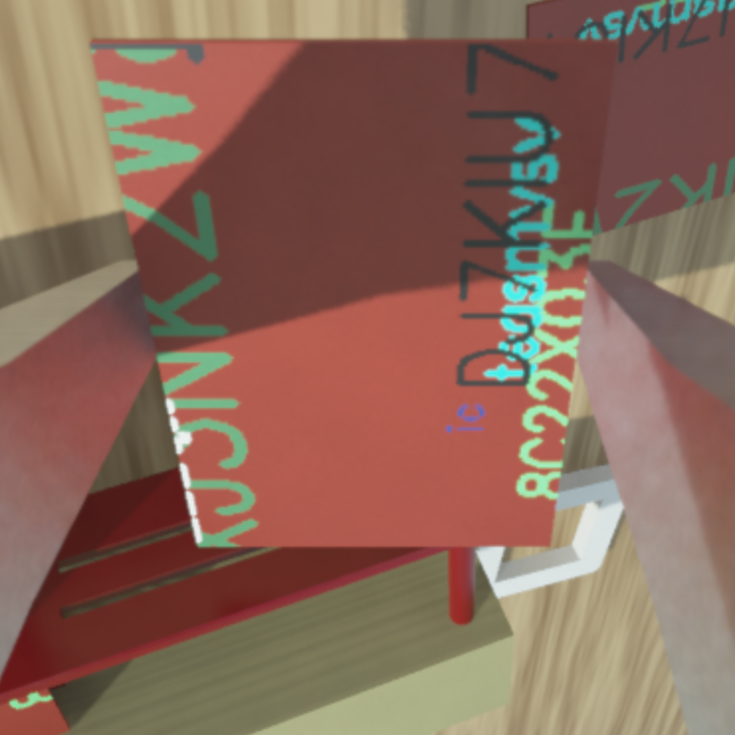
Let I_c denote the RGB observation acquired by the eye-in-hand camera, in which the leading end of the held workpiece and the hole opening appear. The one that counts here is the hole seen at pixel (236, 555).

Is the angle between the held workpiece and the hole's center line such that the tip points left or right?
left
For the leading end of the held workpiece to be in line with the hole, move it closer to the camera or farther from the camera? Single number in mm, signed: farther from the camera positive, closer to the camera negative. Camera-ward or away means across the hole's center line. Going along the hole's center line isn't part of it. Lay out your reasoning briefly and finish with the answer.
Tip at [374, 545], hole at [236, 555]
Gap along the axis ≈ 7.8 mm
Pushed straight in, it lands at [377, 573]
Its miss has a component of 49.2 px closer to the camera
Scale that way ≈ 5.61 px/mm
Offset = 49.2 / 5.61 = 8.8 mm
Final answer: 8.8
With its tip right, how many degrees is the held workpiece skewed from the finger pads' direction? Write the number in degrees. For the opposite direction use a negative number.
0
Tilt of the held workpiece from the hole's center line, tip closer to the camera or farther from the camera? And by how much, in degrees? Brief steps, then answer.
If it were straight, the held workpiece would be seen about 32° from end-on
It's seen about 35° from end-on
Its rear end leans 35 - 32 = 3° farther from the camera, so its tip points closer to the camera
Final answer: closer, 3°
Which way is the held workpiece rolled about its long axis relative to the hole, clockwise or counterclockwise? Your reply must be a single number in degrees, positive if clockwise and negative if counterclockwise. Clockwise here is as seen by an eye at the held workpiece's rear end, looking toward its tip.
20
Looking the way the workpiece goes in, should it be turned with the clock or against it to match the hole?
Against it
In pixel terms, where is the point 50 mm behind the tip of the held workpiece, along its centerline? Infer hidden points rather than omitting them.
[364, 302]
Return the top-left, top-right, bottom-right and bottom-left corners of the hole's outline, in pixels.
[61, 606], [394, 497], [399, 508], [62, 619]
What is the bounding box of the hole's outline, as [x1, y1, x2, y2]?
[61, 497, 399, 619]
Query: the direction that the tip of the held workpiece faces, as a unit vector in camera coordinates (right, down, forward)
[0.00, 0.81, 0.59]
